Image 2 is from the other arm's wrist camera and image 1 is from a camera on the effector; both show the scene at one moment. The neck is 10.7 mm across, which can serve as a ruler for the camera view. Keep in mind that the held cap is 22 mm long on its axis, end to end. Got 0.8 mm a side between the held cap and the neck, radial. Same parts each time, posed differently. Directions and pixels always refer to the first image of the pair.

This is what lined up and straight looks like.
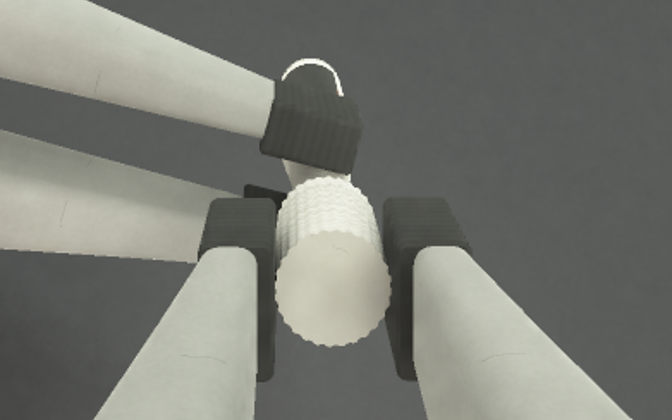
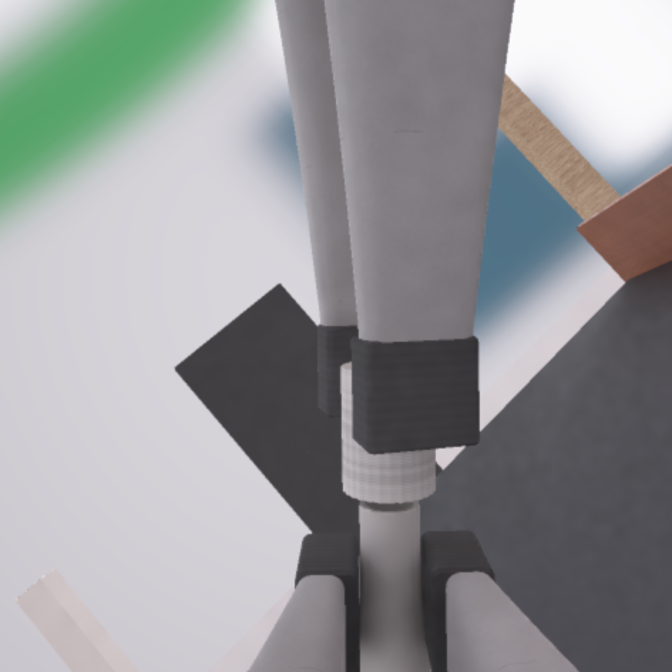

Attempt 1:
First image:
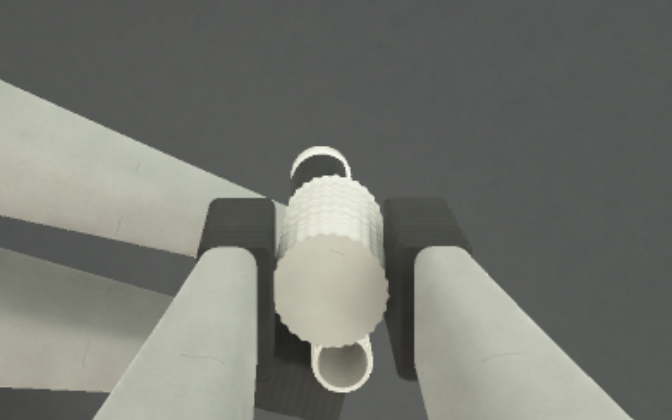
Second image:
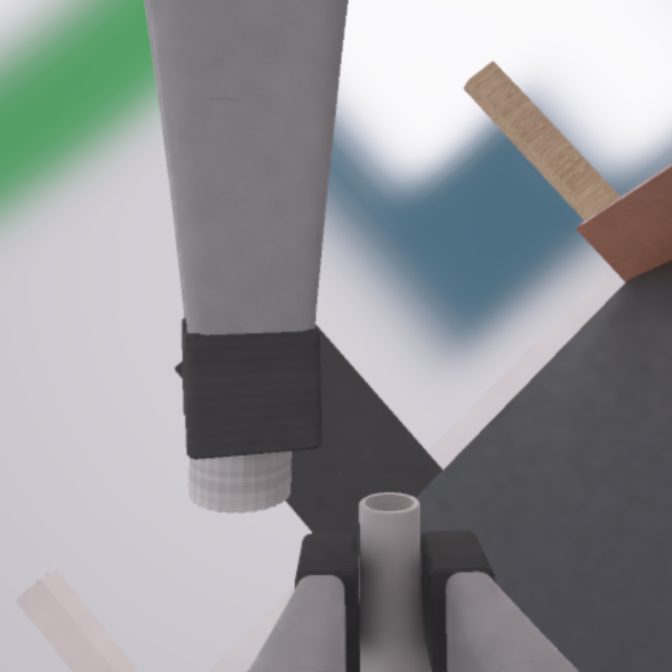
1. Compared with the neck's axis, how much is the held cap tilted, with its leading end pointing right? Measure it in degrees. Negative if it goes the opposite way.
5

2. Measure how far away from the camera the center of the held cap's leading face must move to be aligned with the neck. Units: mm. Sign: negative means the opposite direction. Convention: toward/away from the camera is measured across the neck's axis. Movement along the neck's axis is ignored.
27

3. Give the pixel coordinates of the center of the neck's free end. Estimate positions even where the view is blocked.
[342, 362]

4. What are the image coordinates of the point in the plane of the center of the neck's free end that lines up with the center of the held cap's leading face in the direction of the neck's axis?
[331, 211]

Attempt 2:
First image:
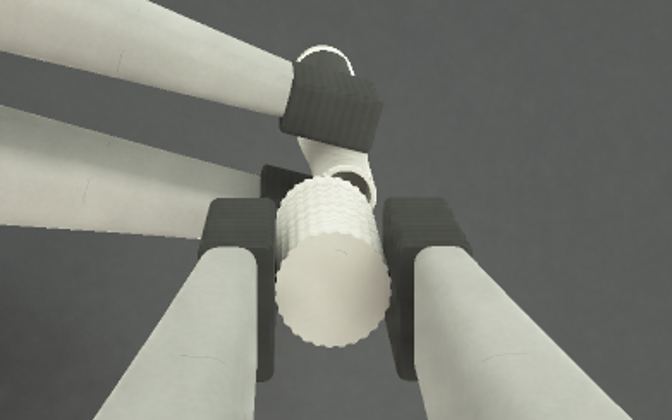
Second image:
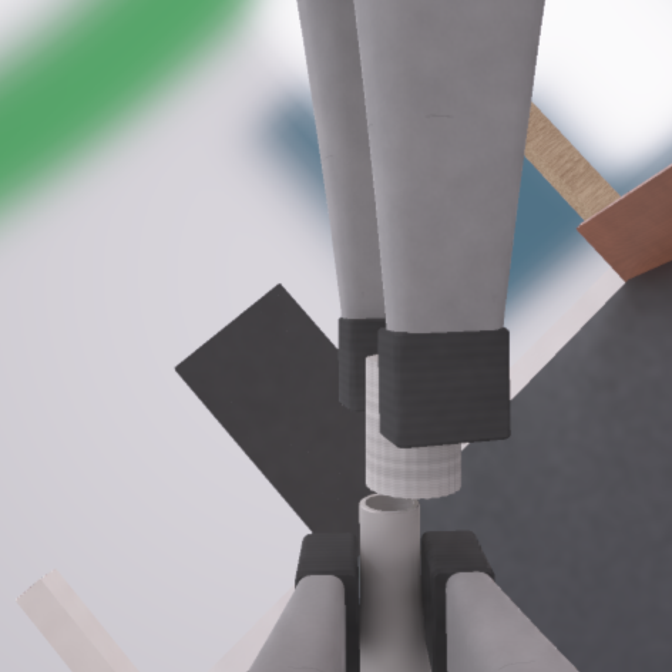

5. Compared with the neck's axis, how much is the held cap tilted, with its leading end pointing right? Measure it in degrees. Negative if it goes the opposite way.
0

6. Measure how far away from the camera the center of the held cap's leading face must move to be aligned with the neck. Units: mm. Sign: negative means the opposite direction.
-3

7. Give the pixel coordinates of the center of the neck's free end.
[345, 196]

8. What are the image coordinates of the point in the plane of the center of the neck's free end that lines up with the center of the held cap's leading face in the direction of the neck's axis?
[323, 214]

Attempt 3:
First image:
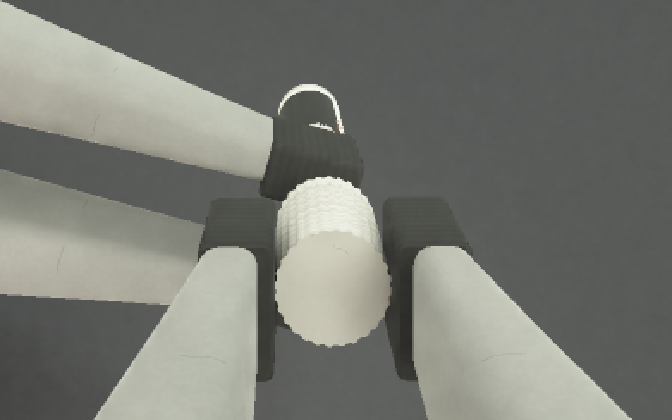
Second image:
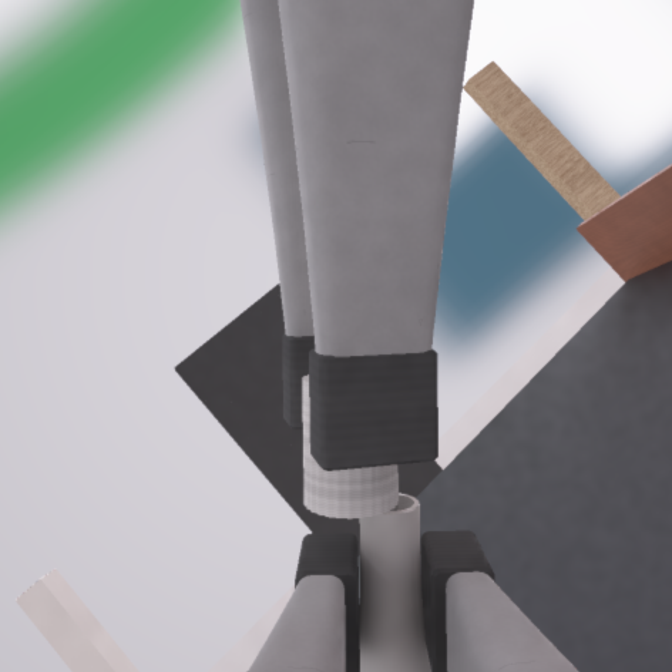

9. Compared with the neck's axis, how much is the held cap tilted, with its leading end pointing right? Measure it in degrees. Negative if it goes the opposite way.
0

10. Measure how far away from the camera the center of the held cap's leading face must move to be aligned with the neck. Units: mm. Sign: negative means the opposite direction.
7

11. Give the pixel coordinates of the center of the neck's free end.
[325, 264]

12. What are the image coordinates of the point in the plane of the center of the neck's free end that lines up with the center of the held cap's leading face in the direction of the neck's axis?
[325, 223]
